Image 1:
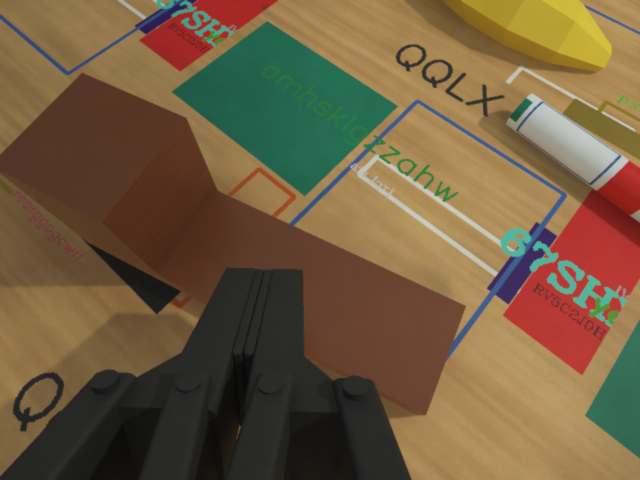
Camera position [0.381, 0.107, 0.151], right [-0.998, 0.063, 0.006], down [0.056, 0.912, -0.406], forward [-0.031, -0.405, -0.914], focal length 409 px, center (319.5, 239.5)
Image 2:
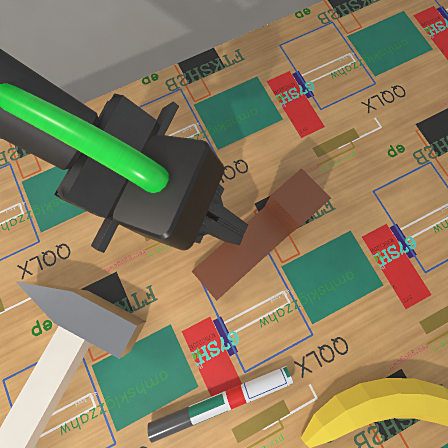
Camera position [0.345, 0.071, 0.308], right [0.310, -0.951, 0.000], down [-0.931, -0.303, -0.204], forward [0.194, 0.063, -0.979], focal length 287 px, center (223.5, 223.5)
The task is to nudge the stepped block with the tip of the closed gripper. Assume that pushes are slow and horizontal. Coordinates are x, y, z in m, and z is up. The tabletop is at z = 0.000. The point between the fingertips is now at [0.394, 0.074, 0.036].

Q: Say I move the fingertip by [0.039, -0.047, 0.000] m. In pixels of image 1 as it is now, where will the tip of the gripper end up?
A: [148, 171]

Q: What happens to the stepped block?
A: It slides along with almost no turn.

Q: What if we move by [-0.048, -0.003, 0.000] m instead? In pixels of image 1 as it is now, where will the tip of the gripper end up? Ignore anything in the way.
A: [427, 281]

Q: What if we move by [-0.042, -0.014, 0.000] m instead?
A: [402, 248]
